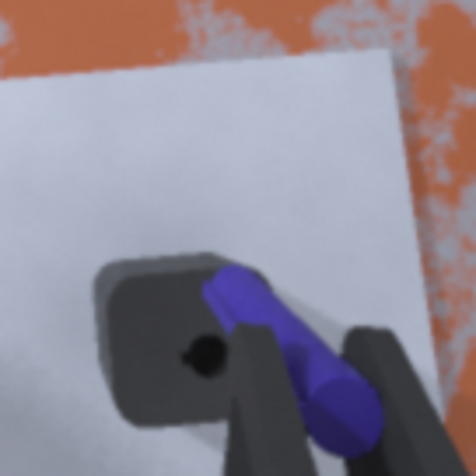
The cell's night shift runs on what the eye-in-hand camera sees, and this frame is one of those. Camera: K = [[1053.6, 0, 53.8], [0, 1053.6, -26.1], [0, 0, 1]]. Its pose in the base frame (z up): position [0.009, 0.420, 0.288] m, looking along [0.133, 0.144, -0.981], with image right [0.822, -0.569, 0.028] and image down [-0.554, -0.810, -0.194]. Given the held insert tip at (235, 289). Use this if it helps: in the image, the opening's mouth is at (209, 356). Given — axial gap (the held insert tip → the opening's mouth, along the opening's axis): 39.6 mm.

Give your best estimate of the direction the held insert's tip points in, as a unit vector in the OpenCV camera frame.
[0.02, 0.12, 0.99]
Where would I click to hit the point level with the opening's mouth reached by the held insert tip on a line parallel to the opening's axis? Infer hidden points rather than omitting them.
(200, 271)
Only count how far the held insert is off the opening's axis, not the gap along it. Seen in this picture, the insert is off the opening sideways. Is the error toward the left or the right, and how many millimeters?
Toward the left, 1.4 mm
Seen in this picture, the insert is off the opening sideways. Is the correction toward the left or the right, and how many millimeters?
Toward the right, 1.4 mm
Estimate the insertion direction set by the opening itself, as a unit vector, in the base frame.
[0.00, 0.00, -1.00]
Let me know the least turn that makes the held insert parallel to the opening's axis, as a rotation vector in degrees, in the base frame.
[-2, 5, 0]
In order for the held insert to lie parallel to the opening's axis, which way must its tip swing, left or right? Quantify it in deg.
Left, 3°
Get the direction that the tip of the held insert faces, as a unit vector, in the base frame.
[0.08, 0.04, -1.00]
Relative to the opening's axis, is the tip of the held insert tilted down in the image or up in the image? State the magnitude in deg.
Up, 4°
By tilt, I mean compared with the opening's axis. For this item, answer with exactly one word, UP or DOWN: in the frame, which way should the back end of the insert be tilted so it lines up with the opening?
UP
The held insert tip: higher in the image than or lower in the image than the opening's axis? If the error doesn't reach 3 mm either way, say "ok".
Higher
